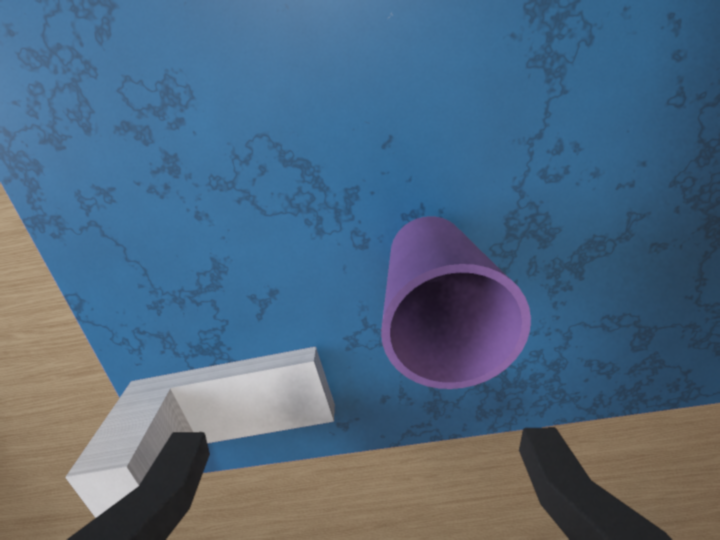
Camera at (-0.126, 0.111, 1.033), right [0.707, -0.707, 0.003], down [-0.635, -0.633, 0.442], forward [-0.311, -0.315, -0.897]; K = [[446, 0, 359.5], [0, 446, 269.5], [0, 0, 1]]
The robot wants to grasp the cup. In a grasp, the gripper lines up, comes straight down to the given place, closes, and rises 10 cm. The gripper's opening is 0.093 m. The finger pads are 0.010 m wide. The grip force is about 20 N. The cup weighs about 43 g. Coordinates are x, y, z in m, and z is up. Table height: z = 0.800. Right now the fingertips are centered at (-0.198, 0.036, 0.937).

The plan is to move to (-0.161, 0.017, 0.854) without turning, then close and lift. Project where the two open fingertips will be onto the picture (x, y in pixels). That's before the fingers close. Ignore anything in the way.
(347, 277) and (554, 274)

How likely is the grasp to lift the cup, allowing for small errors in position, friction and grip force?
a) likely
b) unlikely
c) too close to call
a
